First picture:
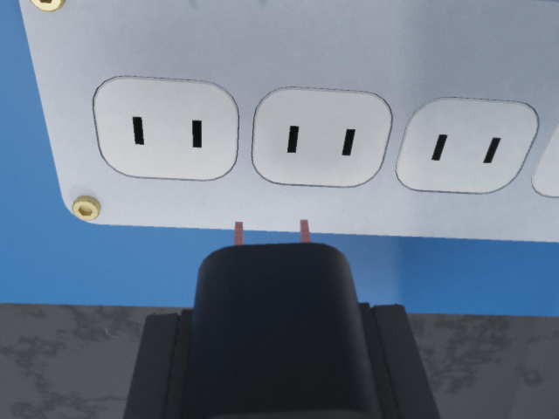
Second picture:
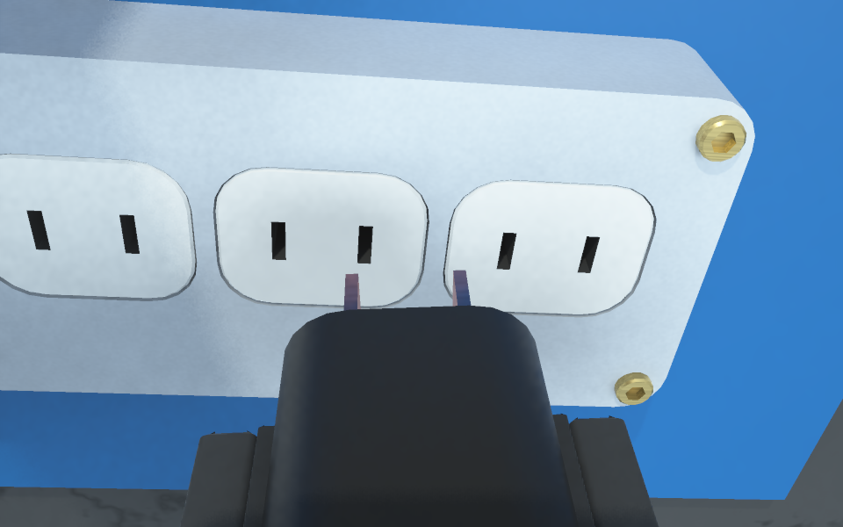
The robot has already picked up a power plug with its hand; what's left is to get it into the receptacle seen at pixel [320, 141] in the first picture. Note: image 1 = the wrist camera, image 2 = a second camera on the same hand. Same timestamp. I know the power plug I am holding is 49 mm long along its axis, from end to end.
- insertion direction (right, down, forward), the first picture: [-0.05, -0.60, 0.80]
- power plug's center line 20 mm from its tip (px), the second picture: [412, 415]
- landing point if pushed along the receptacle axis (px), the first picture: [268, 172]
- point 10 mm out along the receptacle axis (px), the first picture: [326, 164]
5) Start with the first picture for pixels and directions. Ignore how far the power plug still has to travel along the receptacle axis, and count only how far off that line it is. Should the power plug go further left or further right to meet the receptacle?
right
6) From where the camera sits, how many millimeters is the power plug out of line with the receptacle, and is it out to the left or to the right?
12.9 mm, to the left
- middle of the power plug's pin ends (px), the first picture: [271, 231]
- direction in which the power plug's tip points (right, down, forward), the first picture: [-0.05, -0.60, 0.80]
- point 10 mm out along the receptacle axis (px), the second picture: [318, 285]
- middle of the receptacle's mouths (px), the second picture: [322, 243]
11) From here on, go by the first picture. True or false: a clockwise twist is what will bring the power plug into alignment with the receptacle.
True
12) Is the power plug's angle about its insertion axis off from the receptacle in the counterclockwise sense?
Yes.
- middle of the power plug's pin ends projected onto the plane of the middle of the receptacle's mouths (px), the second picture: [401, 194]
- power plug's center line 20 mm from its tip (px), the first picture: [275, 308]
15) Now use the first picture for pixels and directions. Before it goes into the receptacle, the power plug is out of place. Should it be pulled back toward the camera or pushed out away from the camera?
Pulled back
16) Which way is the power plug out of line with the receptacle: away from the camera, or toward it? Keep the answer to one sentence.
It is out of line away from the camera.
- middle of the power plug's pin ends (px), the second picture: [406, 290]
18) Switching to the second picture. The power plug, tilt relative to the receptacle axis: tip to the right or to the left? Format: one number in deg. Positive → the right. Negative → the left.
0.0
